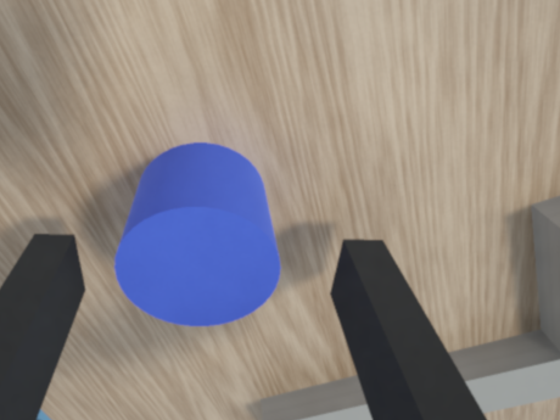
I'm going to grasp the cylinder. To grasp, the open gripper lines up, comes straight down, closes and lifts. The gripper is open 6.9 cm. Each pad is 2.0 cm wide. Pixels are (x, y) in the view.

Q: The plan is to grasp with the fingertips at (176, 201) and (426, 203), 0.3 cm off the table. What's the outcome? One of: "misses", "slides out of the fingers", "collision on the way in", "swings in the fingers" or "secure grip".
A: collision on the way in
